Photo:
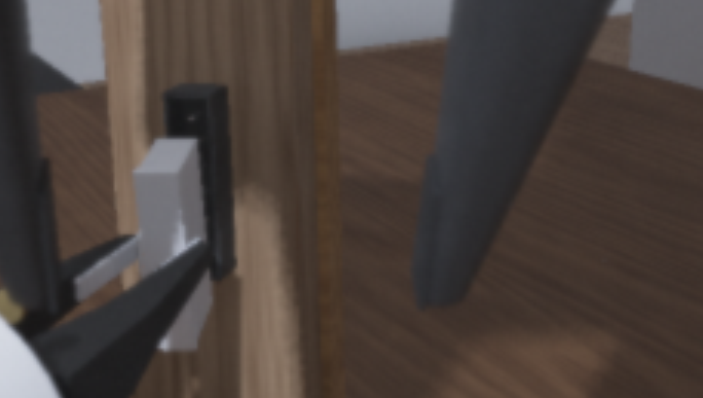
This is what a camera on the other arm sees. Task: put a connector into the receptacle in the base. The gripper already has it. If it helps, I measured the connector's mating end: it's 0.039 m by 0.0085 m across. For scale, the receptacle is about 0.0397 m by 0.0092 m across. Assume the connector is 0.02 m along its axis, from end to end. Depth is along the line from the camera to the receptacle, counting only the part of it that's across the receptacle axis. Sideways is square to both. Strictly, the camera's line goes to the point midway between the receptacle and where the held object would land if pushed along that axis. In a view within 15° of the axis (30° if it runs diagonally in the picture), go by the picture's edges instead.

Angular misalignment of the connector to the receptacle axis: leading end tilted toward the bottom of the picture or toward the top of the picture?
Up

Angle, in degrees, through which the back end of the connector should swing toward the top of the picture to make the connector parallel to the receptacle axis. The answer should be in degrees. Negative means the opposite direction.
13

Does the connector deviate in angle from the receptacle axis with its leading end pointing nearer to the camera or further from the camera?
Further

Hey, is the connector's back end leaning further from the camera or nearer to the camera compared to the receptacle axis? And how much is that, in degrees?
5 degrees nearer

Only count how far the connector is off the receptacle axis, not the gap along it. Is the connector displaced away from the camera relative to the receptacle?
Yes

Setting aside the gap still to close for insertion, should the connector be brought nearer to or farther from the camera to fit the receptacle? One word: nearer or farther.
nearer

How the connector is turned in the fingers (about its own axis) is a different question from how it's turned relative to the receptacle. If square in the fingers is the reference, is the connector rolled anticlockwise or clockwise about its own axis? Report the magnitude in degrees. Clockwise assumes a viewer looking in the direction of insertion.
1 degree clockwise

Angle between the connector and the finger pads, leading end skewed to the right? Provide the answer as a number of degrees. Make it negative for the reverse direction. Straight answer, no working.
-12
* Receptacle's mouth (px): (191, 188)
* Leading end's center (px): (185, 222)
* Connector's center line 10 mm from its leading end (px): (175, 243)
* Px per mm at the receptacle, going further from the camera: 4.0
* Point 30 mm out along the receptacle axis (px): (129, 231)
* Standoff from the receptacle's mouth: 4 mm
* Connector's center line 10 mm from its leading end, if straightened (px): (165, 236)
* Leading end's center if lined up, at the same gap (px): (184, 193)
